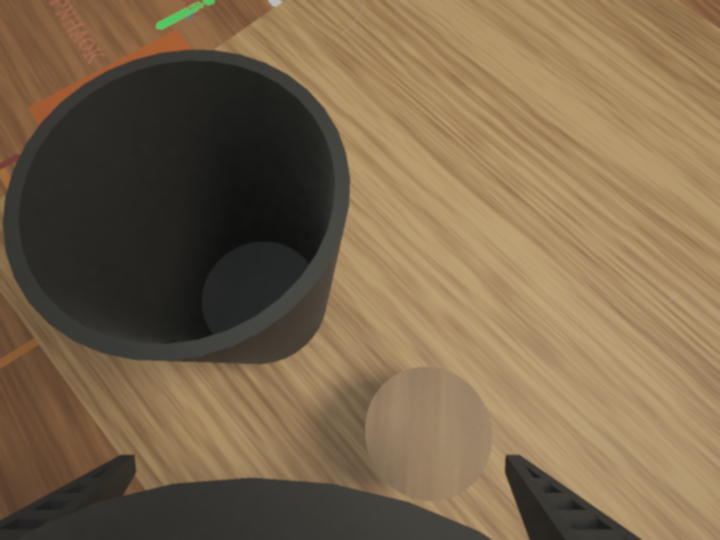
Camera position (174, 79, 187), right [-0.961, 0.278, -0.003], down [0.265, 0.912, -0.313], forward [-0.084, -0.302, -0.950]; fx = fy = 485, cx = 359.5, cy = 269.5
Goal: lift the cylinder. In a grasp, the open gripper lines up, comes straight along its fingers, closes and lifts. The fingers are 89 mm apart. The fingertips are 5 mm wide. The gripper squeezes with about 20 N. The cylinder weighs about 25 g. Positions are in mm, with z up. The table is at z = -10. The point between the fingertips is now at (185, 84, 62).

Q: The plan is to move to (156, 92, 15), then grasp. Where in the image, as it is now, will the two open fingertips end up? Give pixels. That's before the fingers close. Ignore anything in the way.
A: (290, 452) and (558, 452)

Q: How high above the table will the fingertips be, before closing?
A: 25 mm

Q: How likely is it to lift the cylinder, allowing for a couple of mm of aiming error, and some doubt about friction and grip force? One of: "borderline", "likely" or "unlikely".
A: likely

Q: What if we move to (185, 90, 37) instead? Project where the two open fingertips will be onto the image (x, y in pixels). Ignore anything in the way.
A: (177, 479) and (488, 478)

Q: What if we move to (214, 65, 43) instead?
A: (56, 419) and (368, 419)

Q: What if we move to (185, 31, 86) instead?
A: (55, 231) and (449, 230)

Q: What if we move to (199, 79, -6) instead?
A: (177, 449) and (414, 449)

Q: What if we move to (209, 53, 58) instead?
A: (36, 369) and (374, 368)

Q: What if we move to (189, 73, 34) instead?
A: (159, 423) and (453, 423)

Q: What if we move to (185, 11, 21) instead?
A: (157, 250) and (400, 249)
